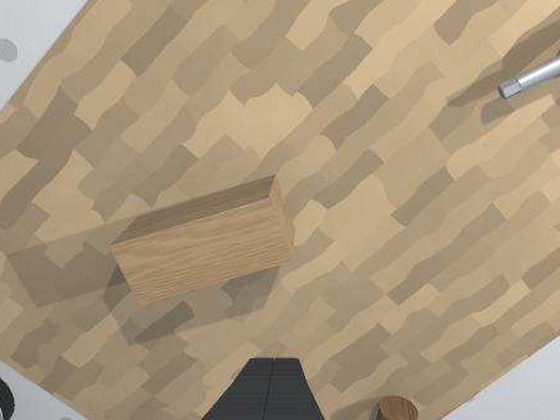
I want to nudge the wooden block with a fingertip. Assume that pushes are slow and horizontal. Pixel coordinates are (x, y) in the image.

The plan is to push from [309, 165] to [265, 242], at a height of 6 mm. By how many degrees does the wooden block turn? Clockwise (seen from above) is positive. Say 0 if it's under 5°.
30
